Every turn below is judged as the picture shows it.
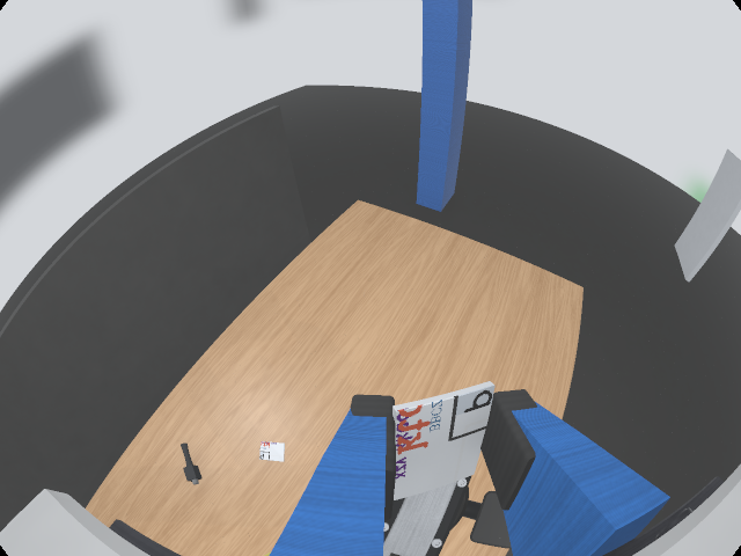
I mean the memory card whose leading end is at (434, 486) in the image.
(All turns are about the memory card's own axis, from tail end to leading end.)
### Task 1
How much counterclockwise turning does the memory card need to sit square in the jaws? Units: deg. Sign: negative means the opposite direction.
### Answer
-18
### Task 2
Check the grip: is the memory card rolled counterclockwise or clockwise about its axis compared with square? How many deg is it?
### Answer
18° counterclockwise
